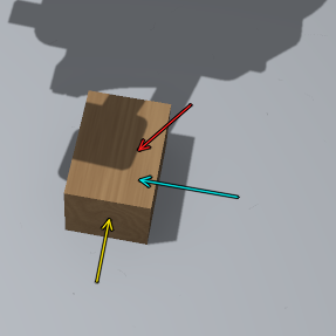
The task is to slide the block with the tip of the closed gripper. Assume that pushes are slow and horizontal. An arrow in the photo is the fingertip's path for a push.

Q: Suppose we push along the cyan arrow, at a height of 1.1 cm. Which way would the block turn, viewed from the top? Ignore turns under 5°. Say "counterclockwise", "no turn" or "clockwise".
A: no turn
